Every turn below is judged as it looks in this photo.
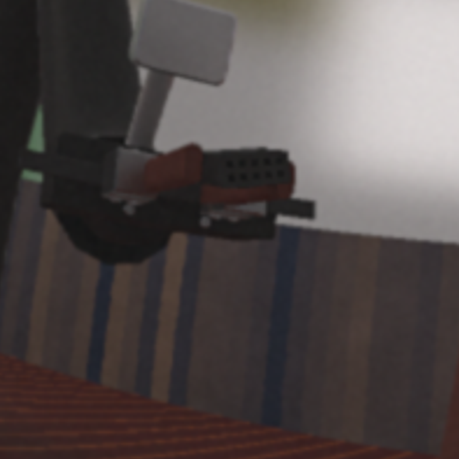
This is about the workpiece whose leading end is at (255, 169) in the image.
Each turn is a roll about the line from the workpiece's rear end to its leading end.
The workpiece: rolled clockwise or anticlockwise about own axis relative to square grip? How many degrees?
13.1 deg anticlockwise
